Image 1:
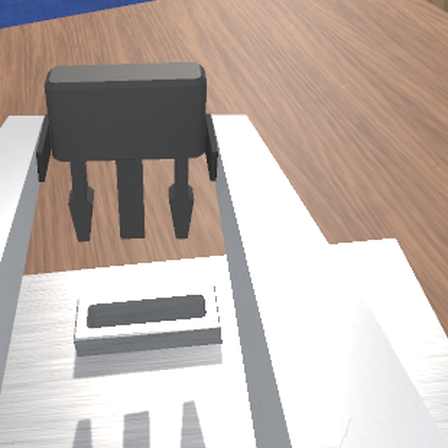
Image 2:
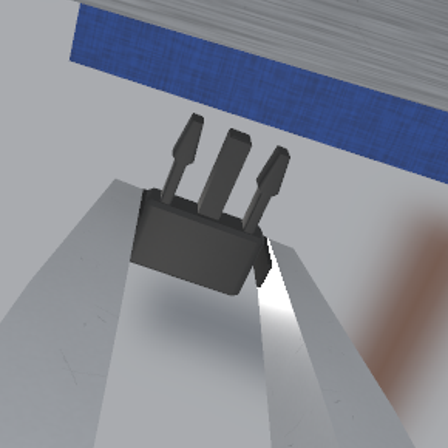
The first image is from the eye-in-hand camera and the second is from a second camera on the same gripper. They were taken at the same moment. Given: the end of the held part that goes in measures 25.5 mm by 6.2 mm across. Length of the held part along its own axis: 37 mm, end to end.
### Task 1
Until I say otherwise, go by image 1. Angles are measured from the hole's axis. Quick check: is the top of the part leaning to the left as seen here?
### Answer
No.
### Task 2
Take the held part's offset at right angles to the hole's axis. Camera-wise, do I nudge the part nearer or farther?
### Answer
nearer
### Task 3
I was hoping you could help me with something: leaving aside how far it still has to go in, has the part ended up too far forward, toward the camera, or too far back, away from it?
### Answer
back
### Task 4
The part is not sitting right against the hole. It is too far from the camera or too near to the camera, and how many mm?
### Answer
Too far from the camera, by 4.3 mm.
